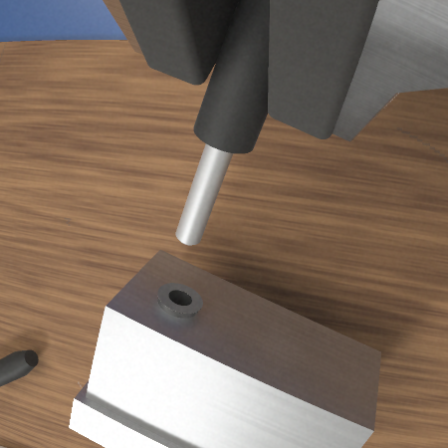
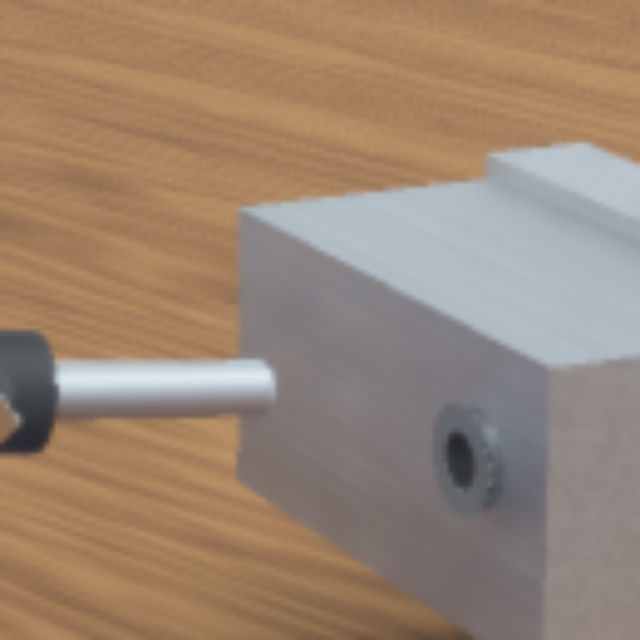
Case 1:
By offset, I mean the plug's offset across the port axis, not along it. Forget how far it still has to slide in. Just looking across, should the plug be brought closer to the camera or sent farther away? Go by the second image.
farther away

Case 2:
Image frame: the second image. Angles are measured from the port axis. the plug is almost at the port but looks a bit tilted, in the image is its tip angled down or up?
its tip is angled down.

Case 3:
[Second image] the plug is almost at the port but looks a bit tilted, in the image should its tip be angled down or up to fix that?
its tip should be angled up.

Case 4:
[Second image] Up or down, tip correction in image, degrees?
Up 6°

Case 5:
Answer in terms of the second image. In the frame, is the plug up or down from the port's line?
It's up from the line in the frame.

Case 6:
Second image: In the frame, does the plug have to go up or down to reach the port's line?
It has to go down in the frame.
